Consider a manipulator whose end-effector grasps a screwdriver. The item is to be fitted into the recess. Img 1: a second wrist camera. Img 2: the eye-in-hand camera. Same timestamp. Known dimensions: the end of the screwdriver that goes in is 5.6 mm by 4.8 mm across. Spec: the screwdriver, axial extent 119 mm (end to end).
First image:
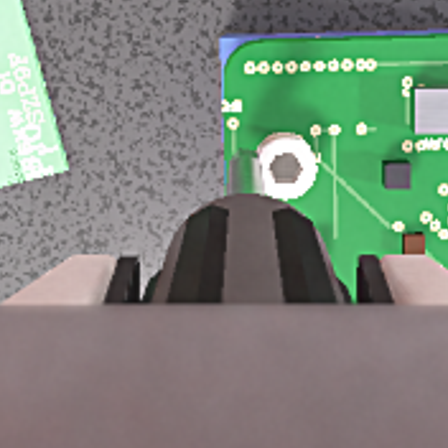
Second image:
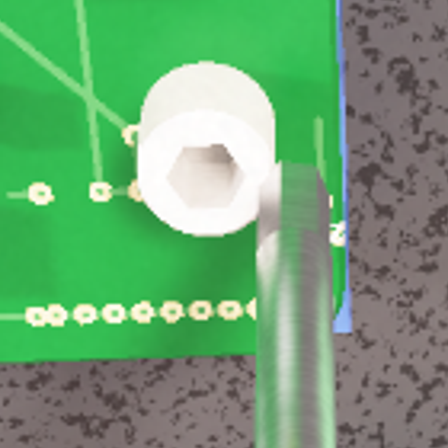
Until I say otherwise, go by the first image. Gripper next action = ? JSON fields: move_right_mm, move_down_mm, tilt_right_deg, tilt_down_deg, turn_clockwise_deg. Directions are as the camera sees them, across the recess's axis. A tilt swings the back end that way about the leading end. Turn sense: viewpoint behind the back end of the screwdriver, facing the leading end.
{"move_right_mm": 6.6, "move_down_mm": 1.0, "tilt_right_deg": 0, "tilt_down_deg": 0, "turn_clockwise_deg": -11}
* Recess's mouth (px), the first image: (285, 169)
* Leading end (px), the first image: (245, 163)
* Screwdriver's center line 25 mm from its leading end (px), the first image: (246, 191)
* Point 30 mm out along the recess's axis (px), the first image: (294, 205)
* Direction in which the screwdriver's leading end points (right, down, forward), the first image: [0.02, -0.16, 0.99]
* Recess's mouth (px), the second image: (206, 177)
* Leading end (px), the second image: (293, 189)
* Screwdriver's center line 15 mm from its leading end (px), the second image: (294, 299)
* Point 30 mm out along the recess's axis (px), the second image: (198, 409)
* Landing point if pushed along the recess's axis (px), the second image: (293, 188)
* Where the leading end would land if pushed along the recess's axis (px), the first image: (245, 162)
